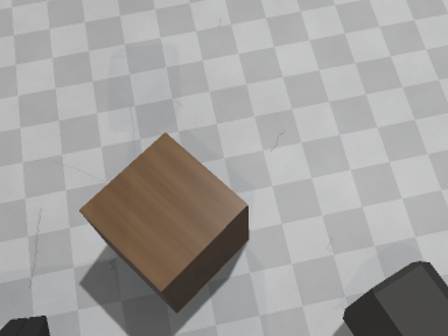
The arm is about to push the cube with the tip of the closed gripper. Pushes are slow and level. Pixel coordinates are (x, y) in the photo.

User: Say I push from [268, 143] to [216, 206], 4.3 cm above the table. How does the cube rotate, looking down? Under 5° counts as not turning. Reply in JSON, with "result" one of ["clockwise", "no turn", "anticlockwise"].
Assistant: {"result": "clockwise"}

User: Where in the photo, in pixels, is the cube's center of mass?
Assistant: [171, 226]

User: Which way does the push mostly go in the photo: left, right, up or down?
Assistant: down
